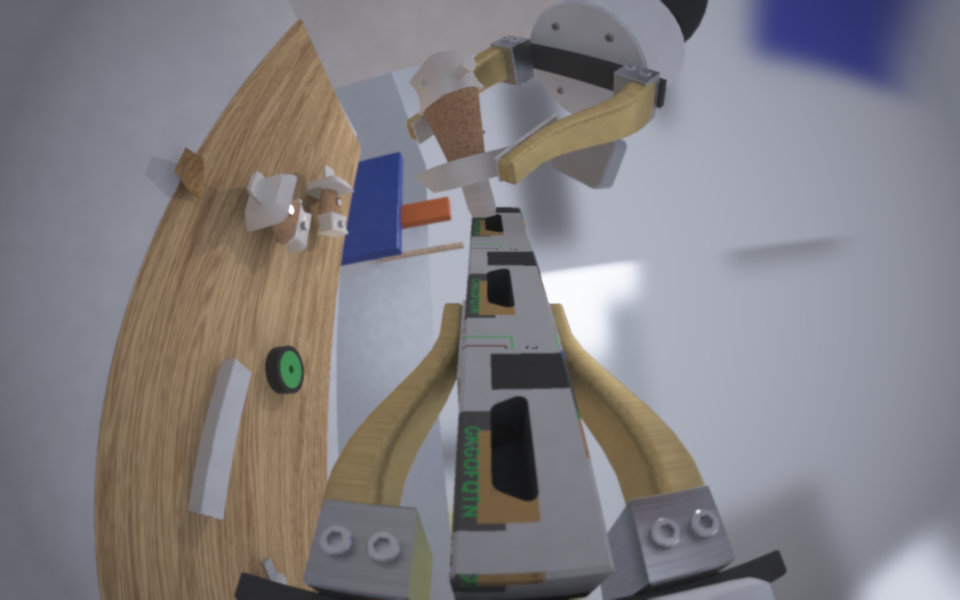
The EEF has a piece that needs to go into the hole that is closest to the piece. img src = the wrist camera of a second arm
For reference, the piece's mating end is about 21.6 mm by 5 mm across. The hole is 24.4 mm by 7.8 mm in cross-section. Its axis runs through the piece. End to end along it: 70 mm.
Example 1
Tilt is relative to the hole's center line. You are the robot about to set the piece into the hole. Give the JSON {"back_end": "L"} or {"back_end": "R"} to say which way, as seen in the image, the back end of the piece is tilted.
{"back_end": "L"}
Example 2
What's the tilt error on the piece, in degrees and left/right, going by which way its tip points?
15.9° right
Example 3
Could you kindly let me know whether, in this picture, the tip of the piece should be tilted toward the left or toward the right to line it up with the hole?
The tip should be tilted toward the left.
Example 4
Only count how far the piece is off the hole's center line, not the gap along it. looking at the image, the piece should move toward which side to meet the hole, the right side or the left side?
the right side
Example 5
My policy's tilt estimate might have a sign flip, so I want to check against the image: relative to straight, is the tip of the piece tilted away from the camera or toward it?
The tip is tilted toward the camera.
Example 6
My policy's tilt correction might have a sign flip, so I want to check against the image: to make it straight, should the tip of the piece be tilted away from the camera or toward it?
The tip should be tilted away from the camera.
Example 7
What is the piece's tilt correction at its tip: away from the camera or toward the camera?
The tip needs 10.5° away from the camera.
